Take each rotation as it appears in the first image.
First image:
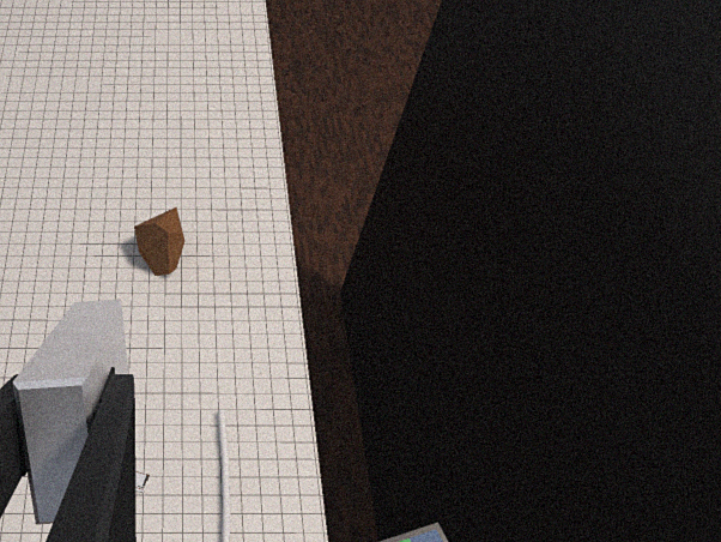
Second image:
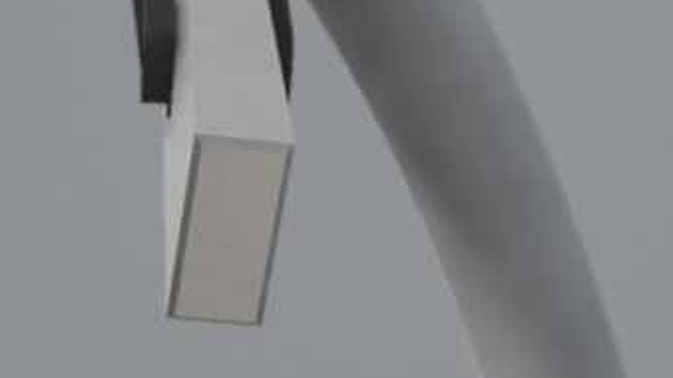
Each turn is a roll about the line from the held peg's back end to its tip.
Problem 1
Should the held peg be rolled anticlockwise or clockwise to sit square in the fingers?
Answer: Clockwise
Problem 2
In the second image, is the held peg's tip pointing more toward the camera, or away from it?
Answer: Toward
